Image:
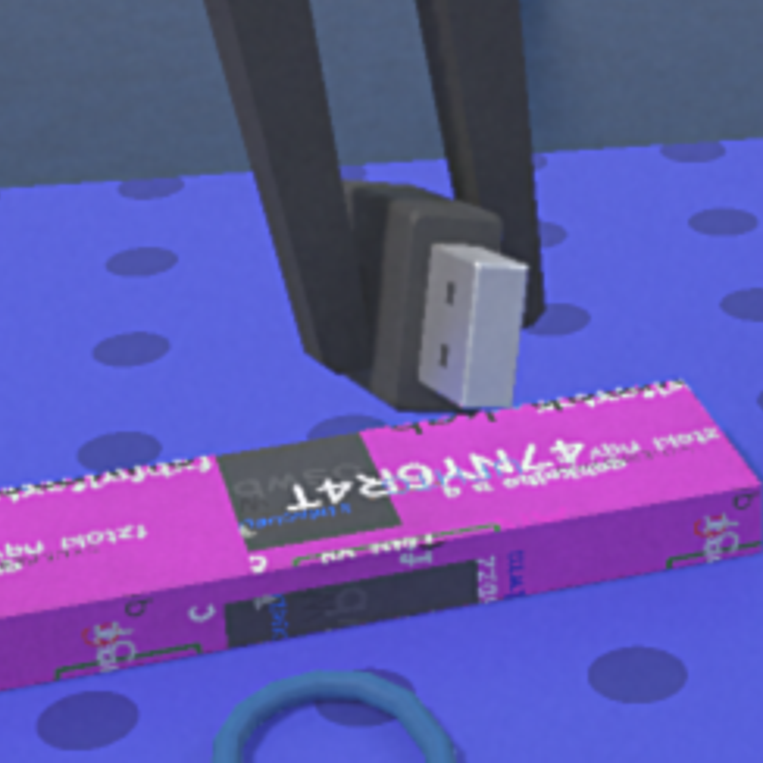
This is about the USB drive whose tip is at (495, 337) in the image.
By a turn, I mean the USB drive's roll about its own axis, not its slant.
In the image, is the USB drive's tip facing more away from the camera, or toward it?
toward

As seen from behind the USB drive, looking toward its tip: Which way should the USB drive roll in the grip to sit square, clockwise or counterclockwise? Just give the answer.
clockwise
